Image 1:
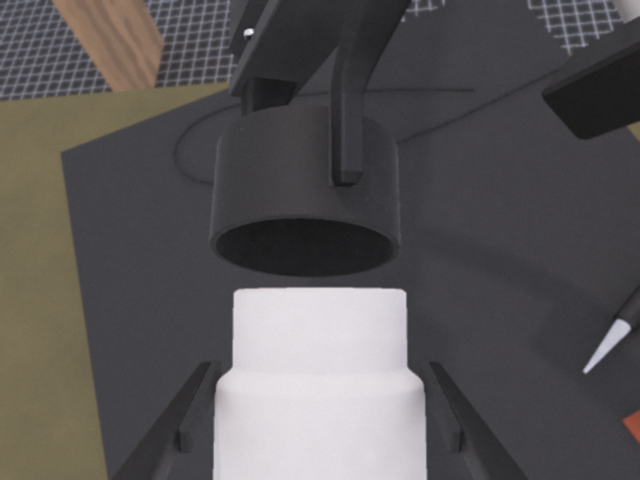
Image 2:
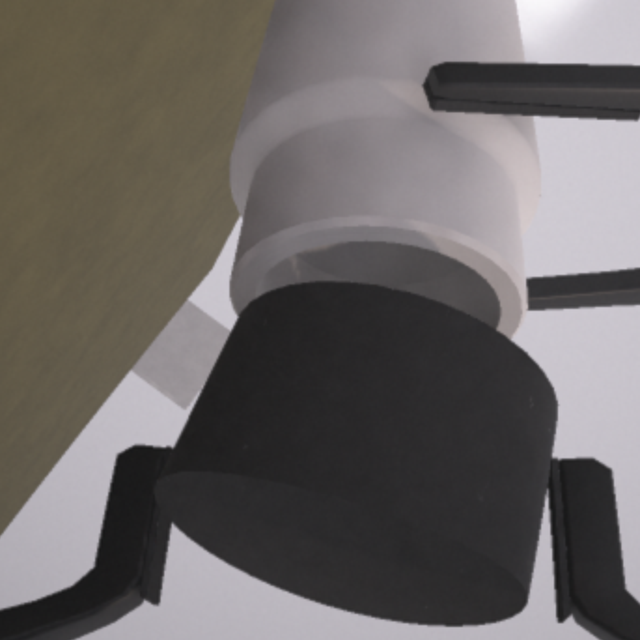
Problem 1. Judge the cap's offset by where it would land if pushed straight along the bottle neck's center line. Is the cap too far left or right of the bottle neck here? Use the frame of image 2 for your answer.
right
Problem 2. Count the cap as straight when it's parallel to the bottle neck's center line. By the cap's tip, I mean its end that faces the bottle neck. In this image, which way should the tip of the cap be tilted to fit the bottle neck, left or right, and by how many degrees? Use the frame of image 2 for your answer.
Left, 13.0 degrees
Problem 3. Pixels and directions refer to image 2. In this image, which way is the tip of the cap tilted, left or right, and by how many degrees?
Right, 13.0 degrees
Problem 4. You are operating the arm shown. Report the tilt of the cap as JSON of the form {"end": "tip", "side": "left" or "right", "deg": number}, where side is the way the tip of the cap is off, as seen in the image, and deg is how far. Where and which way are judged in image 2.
{"end": "tip", "side": "right", "deg": 13.0}
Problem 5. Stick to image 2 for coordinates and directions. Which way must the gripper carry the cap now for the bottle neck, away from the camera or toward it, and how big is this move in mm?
Toward the camera, 4 mm.
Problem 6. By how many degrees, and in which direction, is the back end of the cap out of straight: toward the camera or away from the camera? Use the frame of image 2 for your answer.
4.3°, toward the camera
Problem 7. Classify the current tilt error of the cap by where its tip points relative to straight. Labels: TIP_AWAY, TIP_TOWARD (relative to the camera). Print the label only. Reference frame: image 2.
TIP_AWAY
